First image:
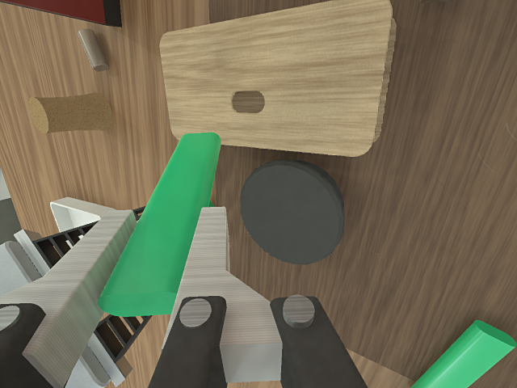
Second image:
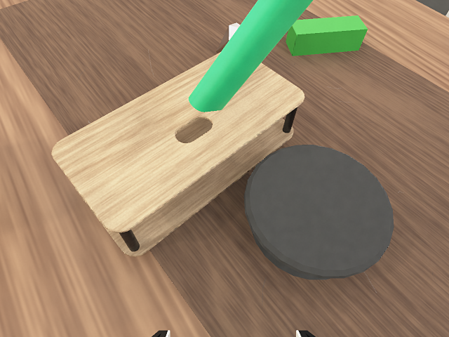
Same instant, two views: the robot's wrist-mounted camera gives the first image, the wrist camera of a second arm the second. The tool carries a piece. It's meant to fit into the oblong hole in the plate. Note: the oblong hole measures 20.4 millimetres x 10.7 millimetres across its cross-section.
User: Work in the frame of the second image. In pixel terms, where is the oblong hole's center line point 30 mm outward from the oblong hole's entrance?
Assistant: x=190, y=80

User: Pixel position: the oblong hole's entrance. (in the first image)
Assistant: x=246, y=102

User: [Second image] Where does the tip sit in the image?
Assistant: x=206, y=102

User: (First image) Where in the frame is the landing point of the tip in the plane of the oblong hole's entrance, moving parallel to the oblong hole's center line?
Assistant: x=240, y=132

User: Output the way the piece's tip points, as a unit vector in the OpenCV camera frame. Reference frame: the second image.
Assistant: [-0.57, 0.57, 0.59]

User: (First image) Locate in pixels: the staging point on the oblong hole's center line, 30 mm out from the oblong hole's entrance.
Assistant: x=208, y=104

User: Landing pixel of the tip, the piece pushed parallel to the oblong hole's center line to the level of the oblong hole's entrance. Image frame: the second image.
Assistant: x=208, y=153

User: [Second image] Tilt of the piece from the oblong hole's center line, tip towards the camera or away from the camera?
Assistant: Towards

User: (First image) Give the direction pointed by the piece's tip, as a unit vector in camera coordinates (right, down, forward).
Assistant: [-0.03, -0.60, 0.80]

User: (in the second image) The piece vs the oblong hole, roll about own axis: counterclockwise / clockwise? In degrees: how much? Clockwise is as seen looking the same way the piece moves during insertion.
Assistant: Clockwise, 2°

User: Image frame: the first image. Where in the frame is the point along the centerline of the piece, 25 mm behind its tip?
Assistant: x=190, y=171

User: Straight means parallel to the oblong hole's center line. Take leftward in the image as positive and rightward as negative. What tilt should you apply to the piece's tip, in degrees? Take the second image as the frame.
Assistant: -34°

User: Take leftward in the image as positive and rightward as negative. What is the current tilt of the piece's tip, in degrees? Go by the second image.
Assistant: 34°

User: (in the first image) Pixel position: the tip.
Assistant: x=200, y=141

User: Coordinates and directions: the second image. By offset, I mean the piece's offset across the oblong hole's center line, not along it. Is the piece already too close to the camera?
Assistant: Yes

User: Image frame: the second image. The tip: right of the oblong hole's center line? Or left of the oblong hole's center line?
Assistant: Right

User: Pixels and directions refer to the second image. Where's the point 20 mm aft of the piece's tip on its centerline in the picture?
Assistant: x=237, y=62

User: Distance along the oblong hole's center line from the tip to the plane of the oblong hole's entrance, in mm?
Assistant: 32 mm

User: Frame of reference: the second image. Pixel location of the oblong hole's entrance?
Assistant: x=194, y=128
